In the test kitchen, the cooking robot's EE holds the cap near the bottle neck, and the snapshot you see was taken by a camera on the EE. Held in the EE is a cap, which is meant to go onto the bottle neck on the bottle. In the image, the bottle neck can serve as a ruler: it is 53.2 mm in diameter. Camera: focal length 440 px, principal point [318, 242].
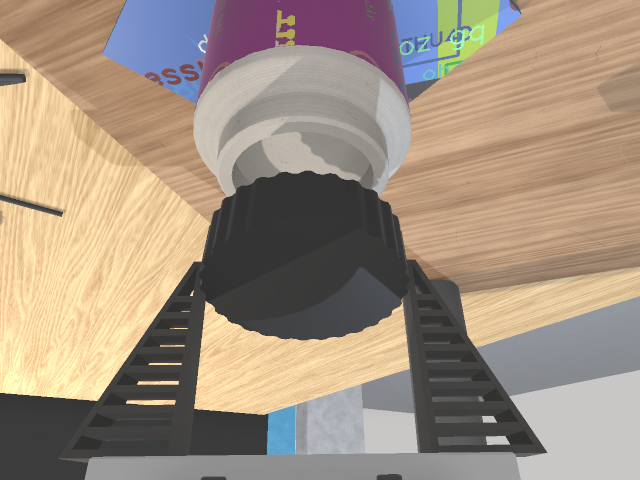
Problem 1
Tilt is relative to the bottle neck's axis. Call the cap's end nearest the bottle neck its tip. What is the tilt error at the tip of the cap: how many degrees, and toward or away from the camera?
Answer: 11° away from the camera
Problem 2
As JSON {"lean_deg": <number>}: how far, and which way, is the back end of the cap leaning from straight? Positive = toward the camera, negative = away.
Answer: {"lean_deg": 11}
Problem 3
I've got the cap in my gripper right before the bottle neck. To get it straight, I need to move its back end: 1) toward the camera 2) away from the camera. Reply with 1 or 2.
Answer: 2
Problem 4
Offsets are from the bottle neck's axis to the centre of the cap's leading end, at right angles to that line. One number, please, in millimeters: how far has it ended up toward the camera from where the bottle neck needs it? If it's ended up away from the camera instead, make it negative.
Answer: -8.7 mm
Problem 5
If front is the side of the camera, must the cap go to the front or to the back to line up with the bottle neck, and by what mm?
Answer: To the front, 8.7 mm.
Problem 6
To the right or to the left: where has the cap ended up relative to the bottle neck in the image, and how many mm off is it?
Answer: To the right, 0.9 mm
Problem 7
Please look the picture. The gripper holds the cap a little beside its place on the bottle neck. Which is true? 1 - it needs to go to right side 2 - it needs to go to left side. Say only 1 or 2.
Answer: 2
